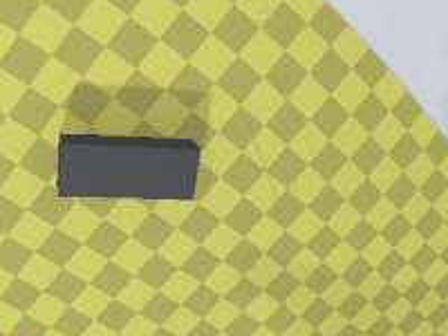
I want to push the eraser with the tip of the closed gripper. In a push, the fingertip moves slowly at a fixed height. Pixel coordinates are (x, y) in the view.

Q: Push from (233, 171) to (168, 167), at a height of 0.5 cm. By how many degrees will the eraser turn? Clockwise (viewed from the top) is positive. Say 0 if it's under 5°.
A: 0

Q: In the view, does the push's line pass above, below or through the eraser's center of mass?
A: Through it

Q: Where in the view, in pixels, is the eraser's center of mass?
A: (127, 167)
